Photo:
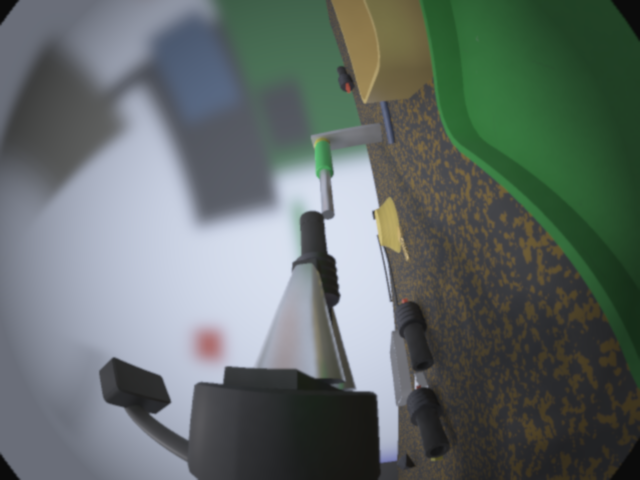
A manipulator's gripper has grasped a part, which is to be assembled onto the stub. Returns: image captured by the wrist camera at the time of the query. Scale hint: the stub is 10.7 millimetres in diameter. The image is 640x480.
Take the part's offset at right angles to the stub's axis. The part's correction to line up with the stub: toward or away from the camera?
Away

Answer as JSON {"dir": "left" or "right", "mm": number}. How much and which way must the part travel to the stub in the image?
{"dir": "right", "mm": 12.4}

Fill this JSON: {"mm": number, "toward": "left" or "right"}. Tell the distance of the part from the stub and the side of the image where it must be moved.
{"mm": 12.4, "toward": "right"}

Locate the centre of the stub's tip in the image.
(328, 215)

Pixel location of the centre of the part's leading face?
(311, 219)

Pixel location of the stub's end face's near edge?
(328, 209)

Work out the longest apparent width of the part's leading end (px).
25

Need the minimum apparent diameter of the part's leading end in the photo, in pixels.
17

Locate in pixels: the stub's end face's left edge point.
(321, 215)

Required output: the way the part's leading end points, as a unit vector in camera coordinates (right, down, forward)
[-0.06, -0.76, 0.64]

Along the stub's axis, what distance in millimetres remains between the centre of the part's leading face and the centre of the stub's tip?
9.5 mm

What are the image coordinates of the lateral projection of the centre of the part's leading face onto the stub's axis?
(328, 223)

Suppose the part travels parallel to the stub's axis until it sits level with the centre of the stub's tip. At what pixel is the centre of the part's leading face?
(311, 210)
